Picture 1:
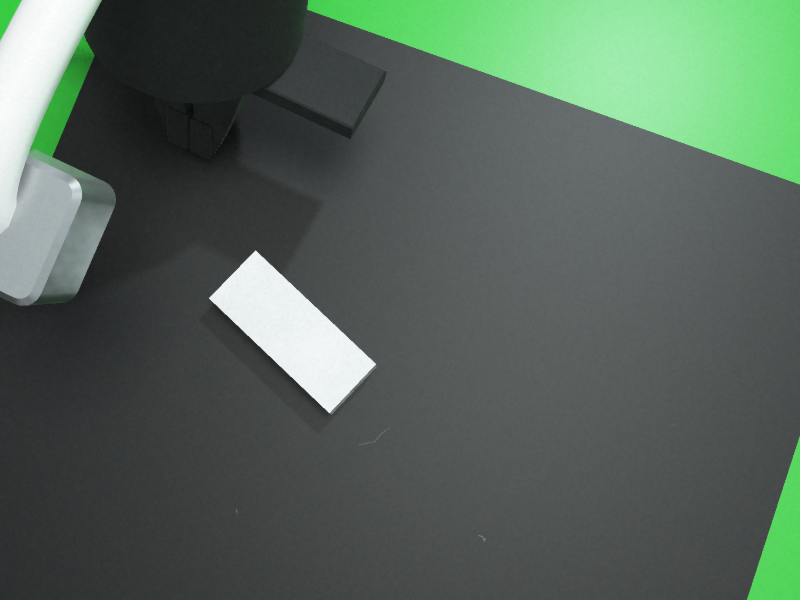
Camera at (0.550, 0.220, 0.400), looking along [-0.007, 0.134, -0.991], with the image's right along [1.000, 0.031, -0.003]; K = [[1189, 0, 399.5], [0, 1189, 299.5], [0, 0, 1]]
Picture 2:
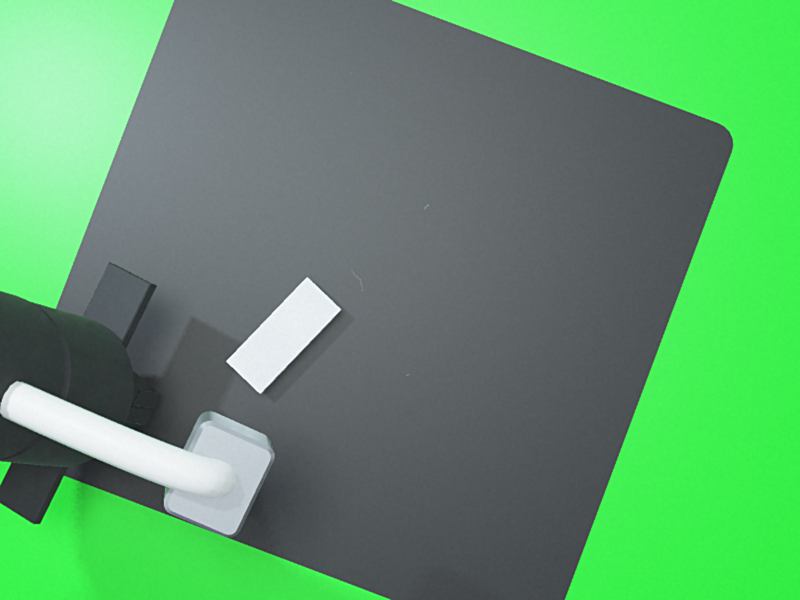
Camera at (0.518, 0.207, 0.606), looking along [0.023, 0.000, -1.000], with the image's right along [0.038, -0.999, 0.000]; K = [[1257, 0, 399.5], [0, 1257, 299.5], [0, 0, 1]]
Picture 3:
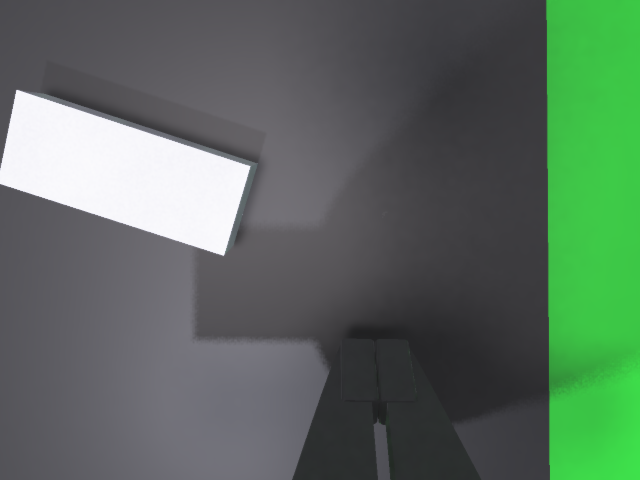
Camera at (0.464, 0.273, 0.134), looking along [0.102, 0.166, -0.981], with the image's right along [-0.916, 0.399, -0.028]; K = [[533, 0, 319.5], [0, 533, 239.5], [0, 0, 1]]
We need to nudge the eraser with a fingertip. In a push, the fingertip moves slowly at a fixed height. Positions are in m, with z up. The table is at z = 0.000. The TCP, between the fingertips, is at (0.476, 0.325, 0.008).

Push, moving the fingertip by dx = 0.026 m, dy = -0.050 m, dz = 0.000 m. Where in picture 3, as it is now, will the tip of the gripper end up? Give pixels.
(191, 210)

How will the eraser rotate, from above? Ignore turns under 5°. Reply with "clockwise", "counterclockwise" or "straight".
straight
